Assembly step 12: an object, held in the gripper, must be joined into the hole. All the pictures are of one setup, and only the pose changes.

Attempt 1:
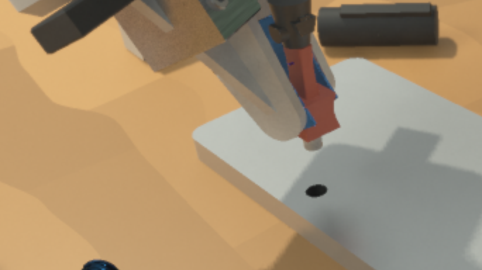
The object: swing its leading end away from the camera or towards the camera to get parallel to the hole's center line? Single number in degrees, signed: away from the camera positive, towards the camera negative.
1
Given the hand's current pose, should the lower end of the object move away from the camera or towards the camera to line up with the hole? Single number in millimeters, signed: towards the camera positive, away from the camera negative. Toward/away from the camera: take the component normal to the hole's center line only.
4
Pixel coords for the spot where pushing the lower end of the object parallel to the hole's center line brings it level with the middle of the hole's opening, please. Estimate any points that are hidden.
(319, 181)

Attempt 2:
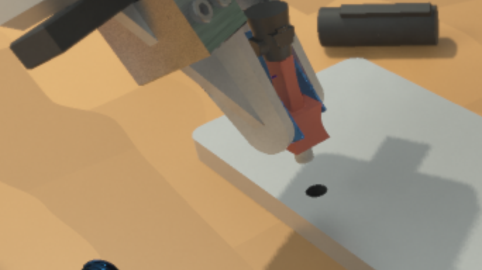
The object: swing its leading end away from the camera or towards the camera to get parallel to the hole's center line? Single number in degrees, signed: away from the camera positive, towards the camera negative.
3
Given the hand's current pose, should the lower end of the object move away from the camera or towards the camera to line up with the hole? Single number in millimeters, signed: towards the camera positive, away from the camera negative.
0
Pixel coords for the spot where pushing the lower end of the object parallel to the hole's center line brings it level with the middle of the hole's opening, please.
(311, 192)

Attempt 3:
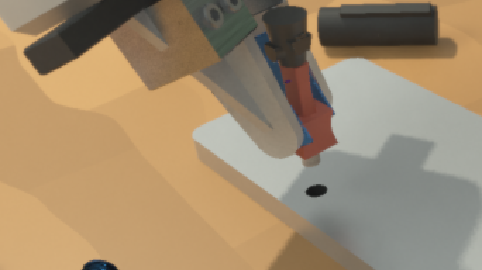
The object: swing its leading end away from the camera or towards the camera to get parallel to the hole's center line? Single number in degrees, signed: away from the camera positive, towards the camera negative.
0
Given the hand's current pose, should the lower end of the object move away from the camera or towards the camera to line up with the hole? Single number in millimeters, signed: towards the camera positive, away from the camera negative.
0
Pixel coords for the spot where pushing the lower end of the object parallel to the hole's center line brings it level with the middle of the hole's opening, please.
(316, 190)

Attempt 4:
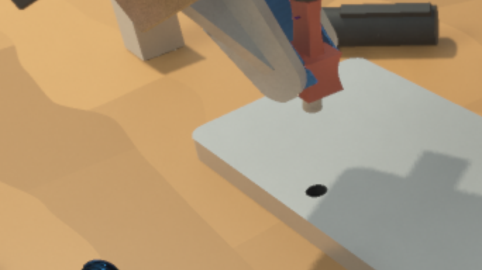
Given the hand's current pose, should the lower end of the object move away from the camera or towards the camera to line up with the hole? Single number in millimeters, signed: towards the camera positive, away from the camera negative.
-2
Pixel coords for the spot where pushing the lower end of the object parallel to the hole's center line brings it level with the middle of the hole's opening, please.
(327, 193)

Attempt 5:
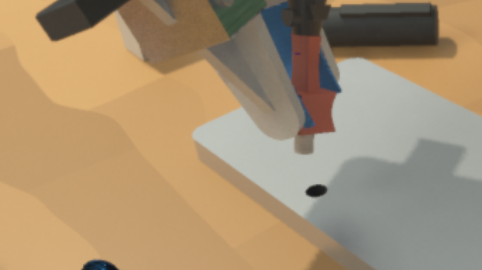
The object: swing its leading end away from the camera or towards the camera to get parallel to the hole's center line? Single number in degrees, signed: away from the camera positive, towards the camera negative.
18
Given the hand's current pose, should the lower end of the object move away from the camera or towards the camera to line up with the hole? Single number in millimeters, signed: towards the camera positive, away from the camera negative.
-4
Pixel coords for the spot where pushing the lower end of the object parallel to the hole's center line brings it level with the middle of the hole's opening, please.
(312, 199)

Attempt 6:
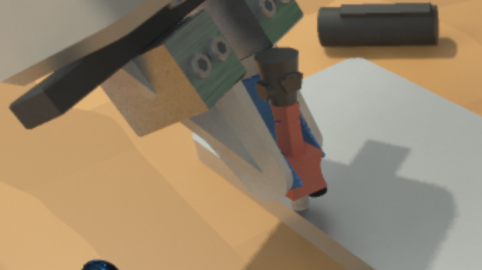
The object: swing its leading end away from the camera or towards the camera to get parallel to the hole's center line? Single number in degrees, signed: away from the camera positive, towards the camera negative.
6
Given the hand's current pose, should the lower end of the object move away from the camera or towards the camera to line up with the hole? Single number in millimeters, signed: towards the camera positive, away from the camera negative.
-7
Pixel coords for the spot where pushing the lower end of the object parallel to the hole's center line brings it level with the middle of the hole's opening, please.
(300, 209)

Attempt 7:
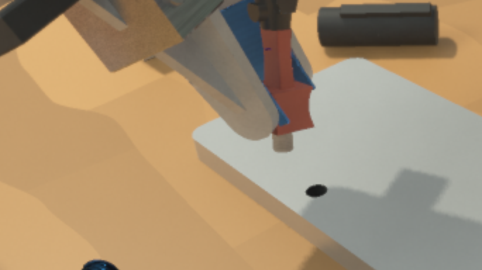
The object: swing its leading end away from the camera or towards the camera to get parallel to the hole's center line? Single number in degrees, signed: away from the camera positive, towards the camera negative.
13
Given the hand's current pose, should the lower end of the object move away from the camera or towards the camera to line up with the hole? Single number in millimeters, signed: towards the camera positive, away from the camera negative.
-10
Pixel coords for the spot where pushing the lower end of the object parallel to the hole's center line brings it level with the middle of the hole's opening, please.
(297, 216)

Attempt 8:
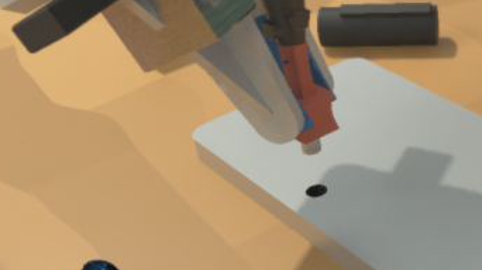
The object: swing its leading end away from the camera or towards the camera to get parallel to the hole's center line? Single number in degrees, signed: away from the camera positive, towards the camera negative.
4
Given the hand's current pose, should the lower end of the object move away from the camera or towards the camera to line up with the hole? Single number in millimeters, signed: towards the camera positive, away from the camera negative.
-5
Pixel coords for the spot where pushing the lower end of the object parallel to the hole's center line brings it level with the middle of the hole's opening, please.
(321, 200)
